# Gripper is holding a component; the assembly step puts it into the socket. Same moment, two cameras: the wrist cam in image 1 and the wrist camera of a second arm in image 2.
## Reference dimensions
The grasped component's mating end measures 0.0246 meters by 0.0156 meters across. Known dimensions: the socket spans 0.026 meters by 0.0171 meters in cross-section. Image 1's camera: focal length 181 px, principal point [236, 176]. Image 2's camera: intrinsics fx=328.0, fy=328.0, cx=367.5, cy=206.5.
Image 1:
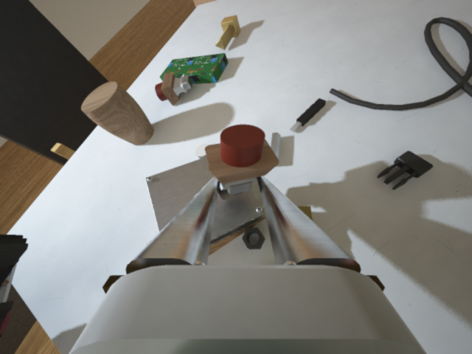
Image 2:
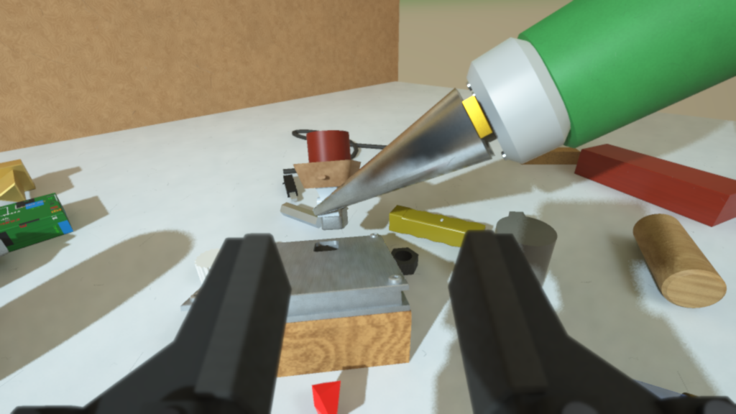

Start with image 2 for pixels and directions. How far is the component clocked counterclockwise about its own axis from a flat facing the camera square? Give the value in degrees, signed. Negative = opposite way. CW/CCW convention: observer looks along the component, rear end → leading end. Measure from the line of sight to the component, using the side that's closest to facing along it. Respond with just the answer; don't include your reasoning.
-12
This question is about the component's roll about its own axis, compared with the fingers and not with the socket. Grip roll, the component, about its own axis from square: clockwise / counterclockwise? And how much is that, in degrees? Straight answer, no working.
17° counterclockwise
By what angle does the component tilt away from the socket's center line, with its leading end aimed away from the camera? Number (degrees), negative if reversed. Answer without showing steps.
-3
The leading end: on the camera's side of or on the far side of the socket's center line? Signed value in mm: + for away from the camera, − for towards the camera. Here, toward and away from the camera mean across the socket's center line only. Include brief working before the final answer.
Image 2: leading end at [335, 226], socket at [326, 246]
Image 1: leading end at [238, 186], socket at [230, 190]
Let g be the gap along the axis, d the offset away from image 2's camera, and s the offset to the right in image 2
s ≈ 7.5 mm
In image 2 it looks 13.0 mm out along the axis: 0.97 g + 0.26 d = 13.0
In image 1 it looks 8.8 mm across the axis (right is positive): 0.9 d + 0.44 s = 8.8
Solving: g = 11.8 mm, d = 6.1 mm
Final answer: 6.1
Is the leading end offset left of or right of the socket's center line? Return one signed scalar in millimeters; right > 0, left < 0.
7.5
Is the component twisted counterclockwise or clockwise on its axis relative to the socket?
Clockwise
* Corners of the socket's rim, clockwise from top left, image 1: [216, 189], [236, 180], [244, 191], [222, 200]
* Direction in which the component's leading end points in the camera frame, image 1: [-0.04, 0.65, 0.76]
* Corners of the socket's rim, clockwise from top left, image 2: [315, 242], [338, 240], [338, 250], [312, 252]
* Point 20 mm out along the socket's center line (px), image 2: [324, 218]
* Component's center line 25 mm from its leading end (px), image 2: [332, 192]
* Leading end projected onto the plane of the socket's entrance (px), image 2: [336, 242]
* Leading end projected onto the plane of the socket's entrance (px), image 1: [238, 193]
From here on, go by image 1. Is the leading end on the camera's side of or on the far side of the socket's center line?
Camera's side
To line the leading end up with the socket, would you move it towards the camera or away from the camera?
Away
